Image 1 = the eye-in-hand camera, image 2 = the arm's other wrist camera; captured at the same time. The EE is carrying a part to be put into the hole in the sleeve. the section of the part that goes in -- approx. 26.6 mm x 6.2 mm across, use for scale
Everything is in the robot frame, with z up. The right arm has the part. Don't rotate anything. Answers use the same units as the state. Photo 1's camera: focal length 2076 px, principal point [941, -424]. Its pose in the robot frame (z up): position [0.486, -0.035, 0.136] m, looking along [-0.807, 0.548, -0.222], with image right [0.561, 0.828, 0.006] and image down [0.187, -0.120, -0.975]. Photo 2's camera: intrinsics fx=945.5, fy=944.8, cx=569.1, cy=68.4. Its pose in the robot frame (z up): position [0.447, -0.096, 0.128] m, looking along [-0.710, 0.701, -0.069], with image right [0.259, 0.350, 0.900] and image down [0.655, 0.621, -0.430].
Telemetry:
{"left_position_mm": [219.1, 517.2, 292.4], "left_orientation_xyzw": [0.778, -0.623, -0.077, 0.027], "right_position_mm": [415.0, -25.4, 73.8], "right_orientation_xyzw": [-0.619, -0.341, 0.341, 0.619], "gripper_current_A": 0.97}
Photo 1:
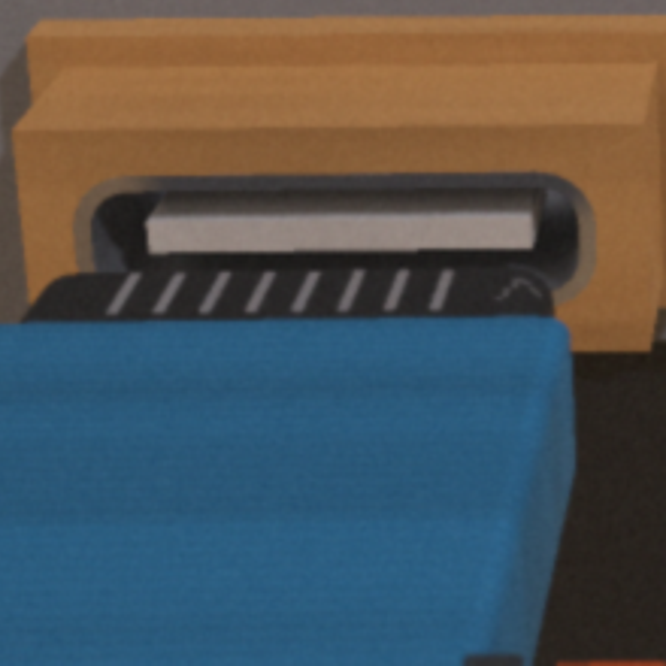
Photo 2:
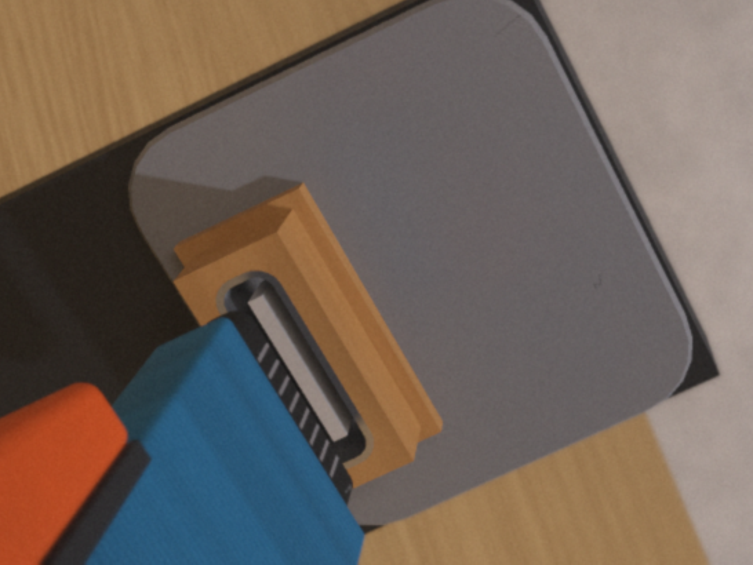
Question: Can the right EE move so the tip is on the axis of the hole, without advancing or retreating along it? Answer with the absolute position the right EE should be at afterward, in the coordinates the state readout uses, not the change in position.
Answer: [415.0, -25.4, 73.8]
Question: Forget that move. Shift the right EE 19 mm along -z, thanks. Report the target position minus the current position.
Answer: [0.0, 0.0, -19.0]
